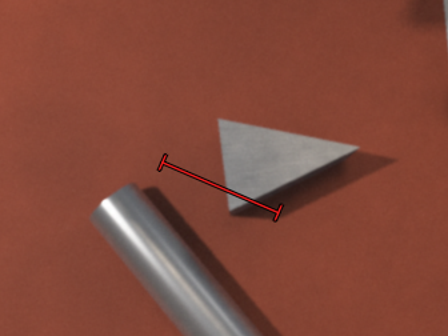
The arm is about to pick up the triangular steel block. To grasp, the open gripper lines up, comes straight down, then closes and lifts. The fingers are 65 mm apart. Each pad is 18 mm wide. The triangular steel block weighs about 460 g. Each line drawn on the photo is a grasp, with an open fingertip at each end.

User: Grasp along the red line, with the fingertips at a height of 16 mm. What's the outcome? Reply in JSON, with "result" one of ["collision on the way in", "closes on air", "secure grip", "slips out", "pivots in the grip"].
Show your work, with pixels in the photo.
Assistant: Open fingertips: (162, 162) and (278, 212)
Way in: clear.
The fingers overlap it by 23 mm from their tips.
They meet a corner or a slope.
That's too steep for friction to hold.
Answer: {"result": "slips out"}
